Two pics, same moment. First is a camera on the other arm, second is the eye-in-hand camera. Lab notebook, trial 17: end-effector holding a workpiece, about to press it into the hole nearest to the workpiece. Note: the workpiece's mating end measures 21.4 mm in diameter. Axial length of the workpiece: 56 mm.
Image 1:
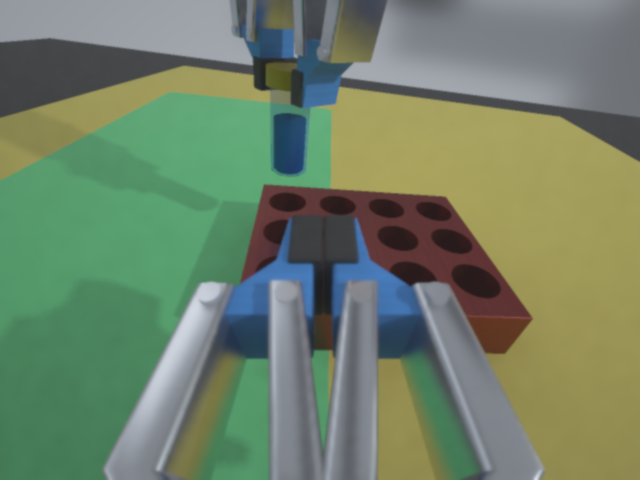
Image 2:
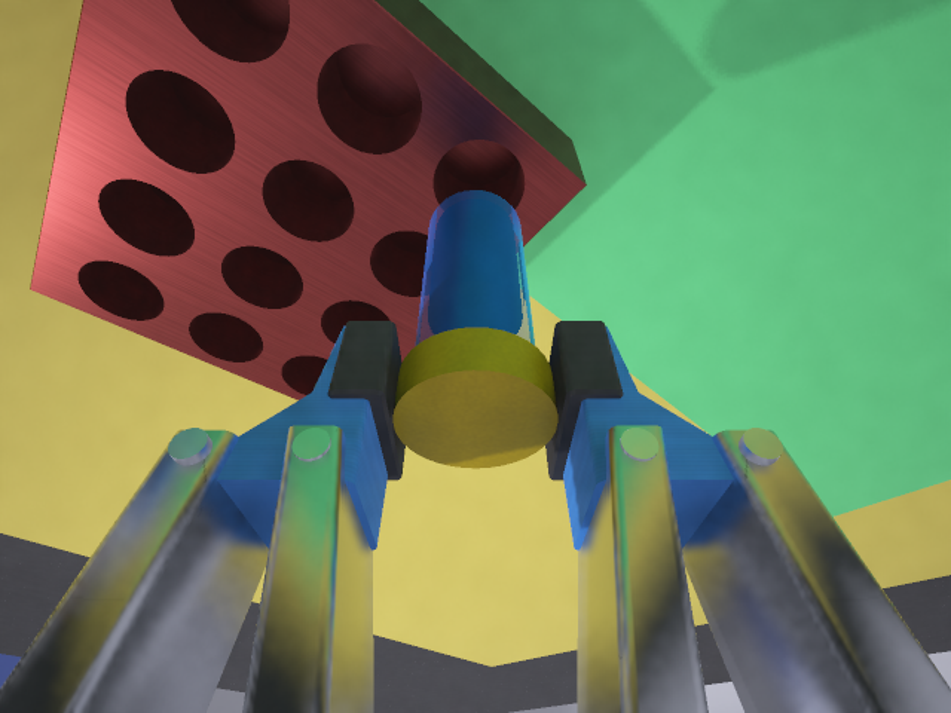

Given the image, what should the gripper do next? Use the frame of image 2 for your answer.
It's lined up and straight, so guide it straight in.
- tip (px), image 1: x=288, y=169
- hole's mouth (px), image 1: x=287, y=201
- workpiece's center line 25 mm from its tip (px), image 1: x=289, y=128
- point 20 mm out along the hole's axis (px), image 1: x=288, y=173
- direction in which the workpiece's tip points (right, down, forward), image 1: [-0.10, 0.79, 0.60]
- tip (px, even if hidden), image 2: x=475, y=230
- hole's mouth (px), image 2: x=479, y=185
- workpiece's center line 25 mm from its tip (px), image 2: x=475, y=299
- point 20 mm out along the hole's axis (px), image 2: x=479, y=226
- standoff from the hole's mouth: 23.5 mm
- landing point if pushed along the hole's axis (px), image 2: x=474, y=182
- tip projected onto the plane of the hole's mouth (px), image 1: x=287, y=202
